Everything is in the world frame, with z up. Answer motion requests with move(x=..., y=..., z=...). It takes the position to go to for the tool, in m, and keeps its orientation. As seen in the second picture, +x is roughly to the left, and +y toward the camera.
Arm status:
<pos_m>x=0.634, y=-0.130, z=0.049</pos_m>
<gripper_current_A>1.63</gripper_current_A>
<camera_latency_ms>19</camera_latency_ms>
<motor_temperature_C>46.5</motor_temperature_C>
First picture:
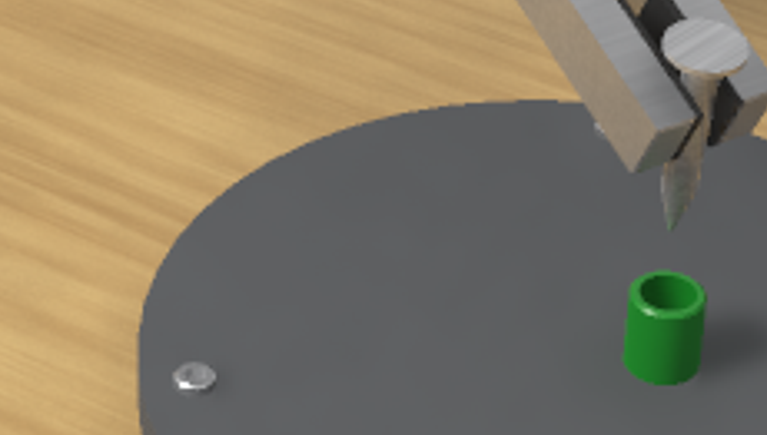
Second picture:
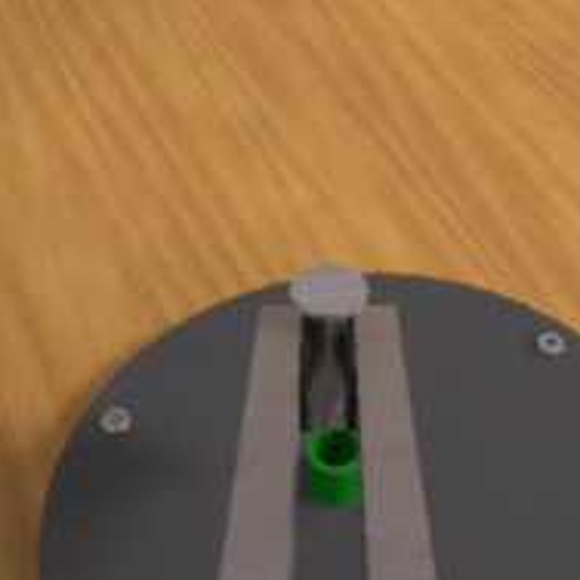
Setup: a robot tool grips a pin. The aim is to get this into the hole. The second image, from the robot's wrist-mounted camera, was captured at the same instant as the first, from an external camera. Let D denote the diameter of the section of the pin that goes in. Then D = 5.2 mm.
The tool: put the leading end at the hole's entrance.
move(x=0.632, y=-0.133, z=0.040)
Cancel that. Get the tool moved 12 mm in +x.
move(x=0.646, y=-0.130, z=0.049)
